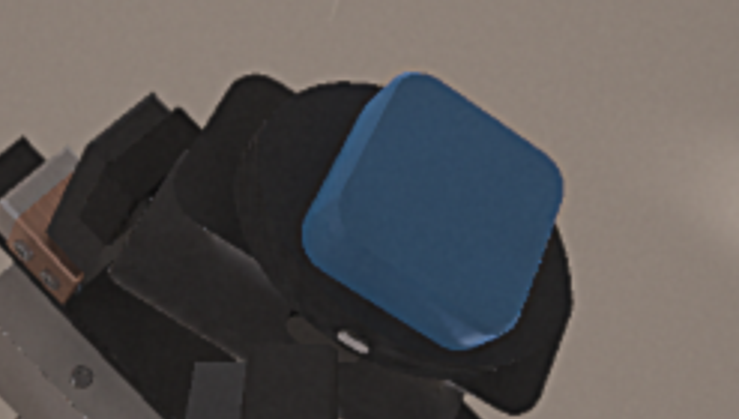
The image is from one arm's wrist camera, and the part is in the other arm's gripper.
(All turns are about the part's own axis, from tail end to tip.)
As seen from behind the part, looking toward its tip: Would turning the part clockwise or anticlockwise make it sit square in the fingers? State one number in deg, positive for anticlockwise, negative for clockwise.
15
